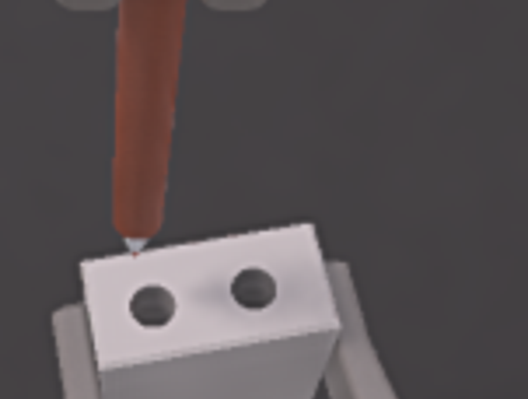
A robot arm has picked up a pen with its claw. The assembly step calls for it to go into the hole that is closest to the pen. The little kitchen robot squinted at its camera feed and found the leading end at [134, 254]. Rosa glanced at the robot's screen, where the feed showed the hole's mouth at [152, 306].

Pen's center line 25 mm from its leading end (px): [139, 183]
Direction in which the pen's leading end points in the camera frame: [-0.05, 0.45, 0.89]
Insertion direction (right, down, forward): [-0.02, 0.45, 0.89]
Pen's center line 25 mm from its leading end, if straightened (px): [133, 183]
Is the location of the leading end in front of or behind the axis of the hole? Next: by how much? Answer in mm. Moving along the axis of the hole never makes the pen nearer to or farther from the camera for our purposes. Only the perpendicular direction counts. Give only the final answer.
2 mm behind
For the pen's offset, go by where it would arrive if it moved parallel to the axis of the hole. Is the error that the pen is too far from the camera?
Yes
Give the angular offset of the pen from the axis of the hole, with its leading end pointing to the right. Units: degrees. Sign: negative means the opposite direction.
-2.2
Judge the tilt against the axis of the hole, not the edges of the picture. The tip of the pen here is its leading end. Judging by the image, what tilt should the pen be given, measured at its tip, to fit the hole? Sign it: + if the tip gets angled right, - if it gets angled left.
2.2°
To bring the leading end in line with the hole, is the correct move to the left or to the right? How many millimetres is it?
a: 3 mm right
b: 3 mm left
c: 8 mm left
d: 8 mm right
a
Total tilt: 2.2°
